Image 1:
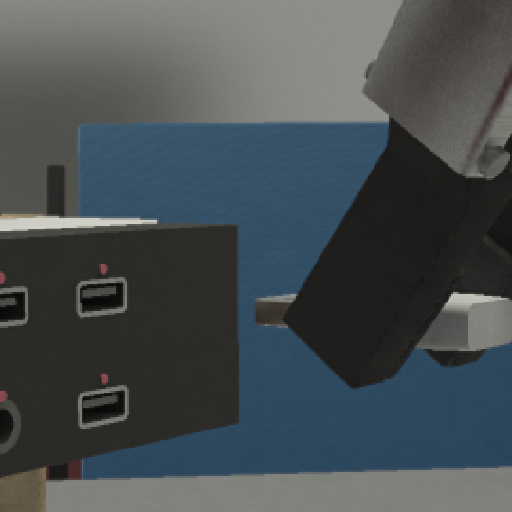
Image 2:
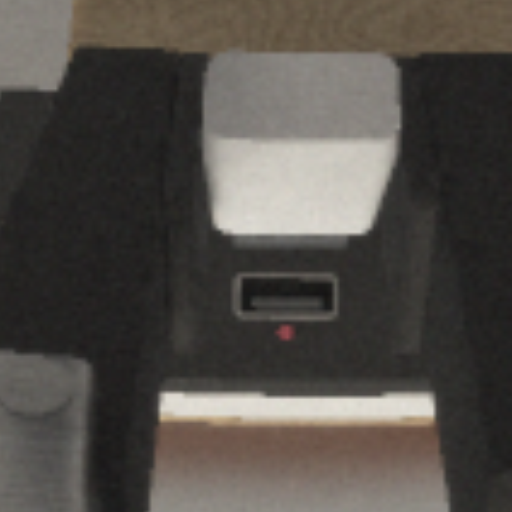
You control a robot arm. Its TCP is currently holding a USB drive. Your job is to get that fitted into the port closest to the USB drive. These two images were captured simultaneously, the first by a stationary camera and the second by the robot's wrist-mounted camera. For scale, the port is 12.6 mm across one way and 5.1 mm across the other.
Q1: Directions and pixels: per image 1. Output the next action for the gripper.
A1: It's lined up and straight, so guide it straight in.
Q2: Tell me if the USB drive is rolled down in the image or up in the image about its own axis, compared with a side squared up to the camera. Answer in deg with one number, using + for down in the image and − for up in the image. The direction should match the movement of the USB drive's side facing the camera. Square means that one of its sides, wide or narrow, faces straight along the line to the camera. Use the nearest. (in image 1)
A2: 7
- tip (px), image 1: (274, 309)
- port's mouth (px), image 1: (102, 296)
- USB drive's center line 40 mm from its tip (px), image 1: (483, 323)
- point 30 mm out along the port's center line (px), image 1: (228, 305)
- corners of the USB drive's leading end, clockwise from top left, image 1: (253, 298), (294, 293), (294, 319), (254, 325)
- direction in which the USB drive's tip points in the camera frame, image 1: [-0.76, -0.01, 0.65]
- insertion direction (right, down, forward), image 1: [-0.76, -0.01, 0.65]
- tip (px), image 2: (290, 227)
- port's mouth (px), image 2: (286, 296)
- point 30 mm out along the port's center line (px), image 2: (289, 248)
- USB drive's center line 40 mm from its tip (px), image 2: (302, 102)
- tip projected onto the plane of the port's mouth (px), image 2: (285, 295)
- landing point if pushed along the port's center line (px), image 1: (102, 297)
